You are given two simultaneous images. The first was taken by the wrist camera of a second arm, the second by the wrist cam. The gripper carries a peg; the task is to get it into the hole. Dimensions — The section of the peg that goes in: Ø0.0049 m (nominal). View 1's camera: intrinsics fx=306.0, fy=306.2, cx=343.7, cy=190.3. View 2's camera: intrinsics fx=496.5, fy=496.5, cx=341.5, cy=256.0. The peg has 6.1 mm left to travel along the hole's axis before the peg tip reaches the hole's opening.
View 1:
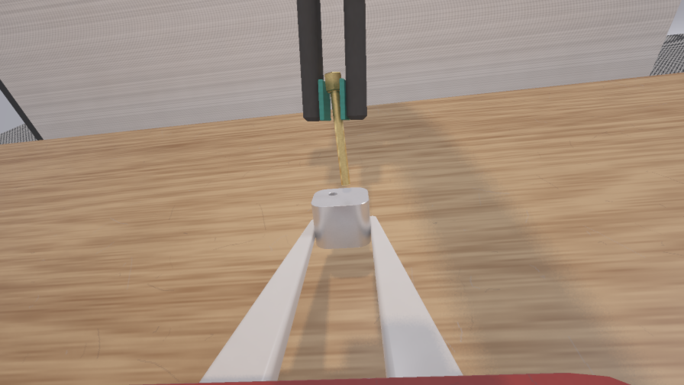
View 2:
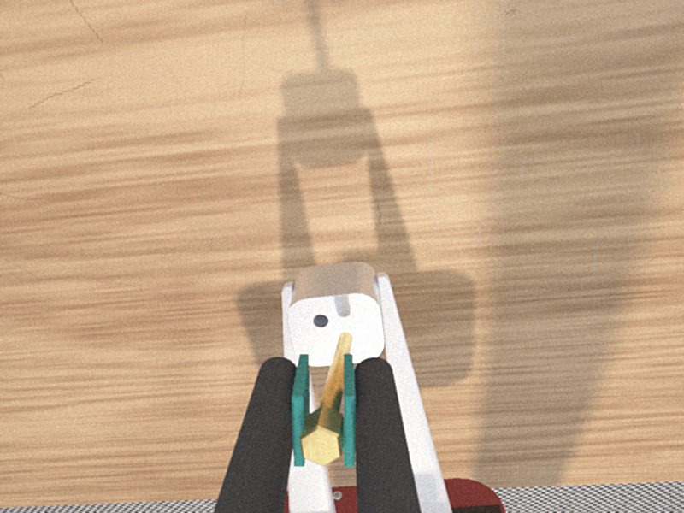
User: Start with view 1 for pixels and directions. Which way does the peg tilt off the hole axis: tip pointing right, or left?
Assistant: Right
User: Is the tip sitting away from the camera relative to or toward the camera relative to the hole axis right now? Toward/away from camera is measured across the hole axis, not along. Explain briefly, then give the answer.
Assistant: View 1: tip at (345, 184), hole at (332, 193)
View 2: tip at (345, 338), hole at (320, 321)
Let g be the gap along the axis, d the offset away from view 1's camera, and s the offset to the right in view 1
s ≈ 7.7 mm
In view 1 it looks 4.3 mm out along the axis: 0.94 g + 0.34 d - 0.01 s = 4.3
In view 2 it looks 4.4 mm out along the axis: 0.53 g - 0.81 d - 0.27 s = 4.4
Solving: g = 6.1 mm, d = -4.0 mm
Answer: Toward
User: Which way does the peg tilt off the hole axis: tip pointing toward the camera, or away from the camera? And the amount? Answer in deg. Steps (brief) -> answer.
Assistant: If it were straight, the peg would be seen about 71° from end-on
It's seen about 83° from end-on
Its tail end leans 83 - 71 = 12° away from the camera, so its tip points toward the camera
Answer: 12° toward
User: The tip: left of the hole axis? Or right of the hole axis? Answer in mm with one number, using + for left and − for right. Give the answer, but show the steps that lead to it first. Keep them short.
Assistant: Tip at (345, 184), hole at (332, 193)
Gap along the axis ≈ 6.1 mm
Pushed straight in, it lands at (346, 195)
Its miss has a component of 13.8 px right
Scale that way ≈ 1.79 px/mm
Offset = 13.8 / 1.79 = 7.7 mm
Answer: -7.7
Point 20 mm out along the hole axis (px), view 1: (329, 159)
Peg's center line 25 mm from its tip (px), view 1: (340, 138)
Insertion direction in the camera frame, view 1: [0.08, 0.94, 0.34]
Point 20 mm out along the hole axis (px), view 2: (316, 357)
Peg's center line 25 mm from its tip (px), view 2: (337, 373)
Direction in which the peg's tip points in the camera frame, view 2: [0.10, -0.23, 0.97]
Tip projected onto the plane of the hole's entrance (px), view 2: (346, 327)
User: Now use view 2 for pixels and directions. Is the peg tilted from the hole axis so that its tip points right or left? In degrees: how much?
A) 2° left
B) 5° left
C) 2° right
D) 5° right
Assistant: D
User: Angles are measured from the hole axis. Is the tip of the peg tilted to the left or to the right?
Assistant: The tip is tilted to the right.
